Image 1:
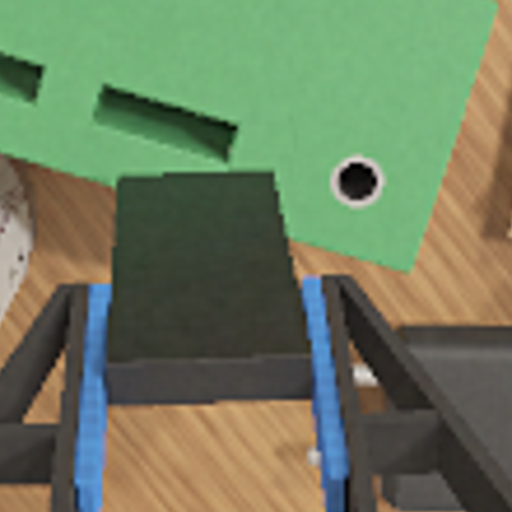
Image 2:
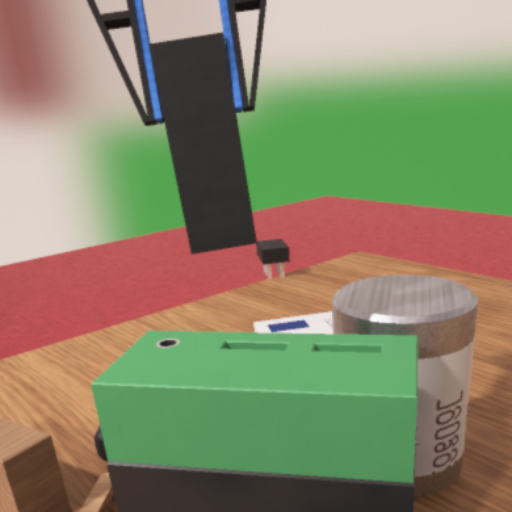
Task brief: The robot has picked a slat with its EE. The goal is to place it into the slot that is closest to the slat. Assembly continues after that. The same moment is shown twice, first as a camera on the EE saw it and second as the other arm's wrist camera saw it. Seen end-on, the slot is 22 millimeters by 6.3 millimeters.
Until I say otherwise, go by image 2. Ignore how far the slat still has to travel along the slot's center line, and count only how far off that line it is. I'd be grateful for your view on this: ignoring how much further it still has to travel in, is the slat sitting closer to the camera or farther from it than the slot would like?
farther
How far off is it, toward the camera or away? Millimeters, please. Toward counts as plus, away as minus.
-2 mm
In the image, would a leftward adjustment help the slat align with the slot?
No
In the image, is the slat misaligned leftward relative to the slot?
Yes
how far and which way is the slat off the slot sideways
7 mm left
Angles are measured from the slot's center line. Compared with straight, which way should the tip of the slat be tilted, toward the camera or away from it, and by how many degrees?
Away from the camera, 5°
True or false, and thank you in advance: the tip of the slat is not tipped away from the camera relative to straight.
True
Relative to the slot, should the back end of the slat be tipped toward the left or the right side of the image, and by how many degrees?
Toward the right side, 5 degrees
